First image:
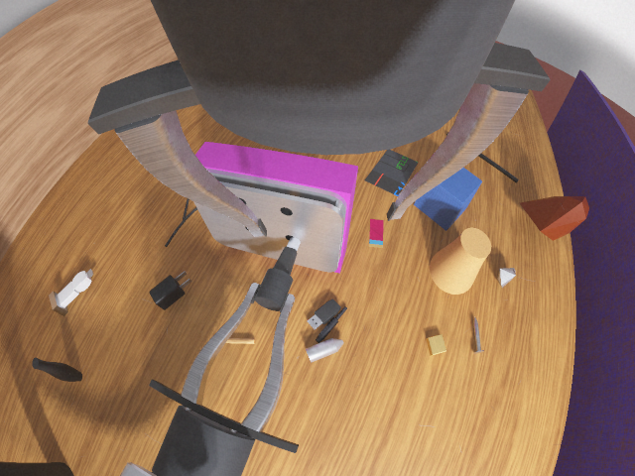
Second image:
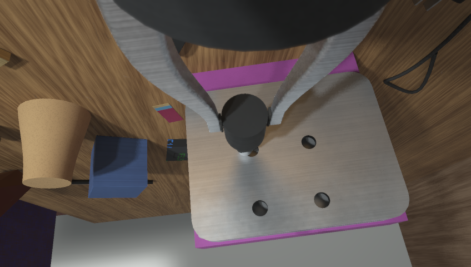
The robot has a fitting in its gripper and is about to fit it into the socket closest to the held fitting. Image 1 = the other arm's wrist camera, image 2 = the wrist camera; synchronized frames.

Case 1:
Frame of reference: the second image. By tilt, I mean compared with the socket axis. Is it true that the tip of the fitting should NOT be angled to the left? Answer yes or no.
yes

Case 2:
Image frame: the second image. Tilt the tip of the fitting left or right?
Right

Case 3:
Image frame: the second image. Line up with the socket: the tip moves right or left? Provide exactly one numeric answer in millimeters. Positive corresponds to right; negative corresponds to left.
5

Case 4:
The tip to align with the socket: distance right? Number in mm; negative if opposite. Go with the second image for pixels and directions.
5

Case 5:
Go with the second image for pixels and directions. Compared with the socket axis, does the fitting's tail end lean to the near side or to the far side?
Near side
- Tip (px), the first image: (295, 240)
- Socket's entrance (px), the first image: (290, 238)
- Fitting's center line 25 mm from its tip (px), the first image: (285, 262)
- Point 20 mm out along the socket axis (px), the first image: (283, 257)
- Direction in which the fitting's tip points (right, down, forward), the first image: [0.29, -0.76, 0.58]
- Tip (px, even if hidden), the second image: (244, 149)
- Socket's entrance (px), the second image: (251, 149)
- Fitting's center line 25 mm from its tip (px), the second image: (244, 138)
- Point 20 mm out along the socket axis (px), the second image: (250, 139)
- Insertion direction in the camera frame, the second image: [0.07, 0.38, 0.92]
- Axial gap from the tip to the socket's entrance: 1 mm
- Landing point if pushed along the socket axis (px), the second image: (245, 149)
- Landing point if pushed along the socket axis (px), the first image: (295, 240)
